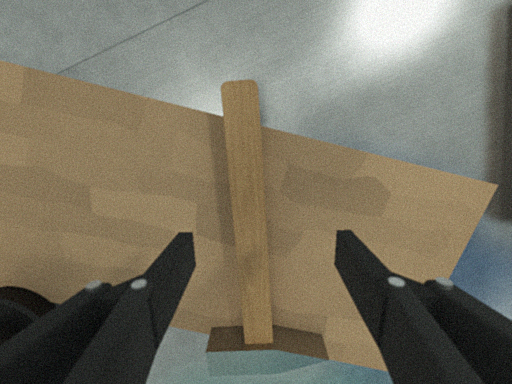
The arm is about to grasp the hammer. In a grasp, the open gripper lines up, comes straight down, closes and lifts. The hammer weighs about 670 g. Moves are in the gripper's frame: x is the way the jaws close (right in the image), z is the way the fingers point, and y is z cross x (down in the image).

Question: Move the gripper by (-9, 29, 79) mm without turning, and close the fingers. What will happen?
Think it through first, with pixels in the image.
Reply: Open fingertips: (210, 234) and (295, 233)
Their height above the table: 13 mm
Way in: clear.
The fingers overlap it by 9 mm from their tips.
Width at the pads: 26 mm
Once gripped, the pads press on it head-on.
Weight: about 670 g
Center of mass: (255, 336), 108 mm horizontally from the middle of where it's gripped
That's more twist than the pads can resist.
Answer: It swings in the fingers, since they grip too far from its center of mass.

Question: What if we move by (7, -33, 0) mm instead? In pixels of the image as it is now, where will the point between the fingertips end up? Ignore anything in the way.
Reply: (278, 186)

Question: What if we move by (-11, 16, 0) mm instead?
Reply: (244, 275)
